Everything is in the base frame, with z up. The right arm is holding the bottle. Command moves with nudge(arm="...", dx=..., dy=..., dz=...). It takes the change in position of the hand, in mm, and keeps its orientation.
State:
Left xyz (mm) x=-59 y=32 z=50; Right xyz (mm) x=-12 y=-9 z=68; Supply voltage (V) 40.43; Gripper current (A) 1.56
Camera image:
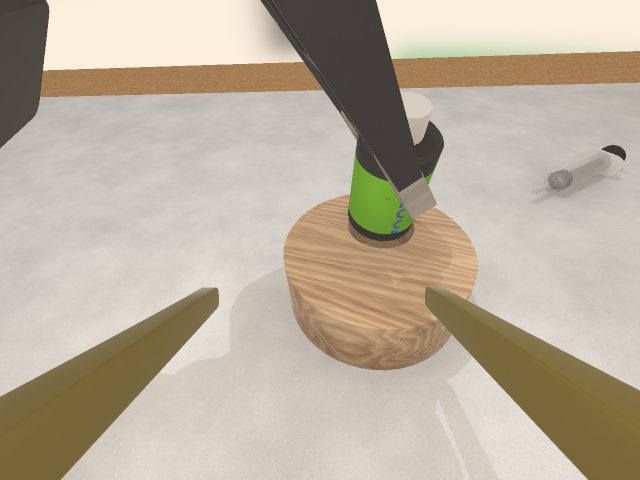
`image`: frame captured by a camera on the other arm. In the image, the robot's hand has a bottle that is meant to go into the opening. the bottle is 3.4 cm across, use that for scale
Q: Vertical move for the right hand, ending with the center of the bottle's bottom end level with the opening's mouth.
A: nudge(arm="right", dx=0, dy=0, dz=-4)
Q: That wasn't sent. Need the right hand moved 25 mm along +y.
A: nudge(arm="right", dx=0, dy=25, dz=0)
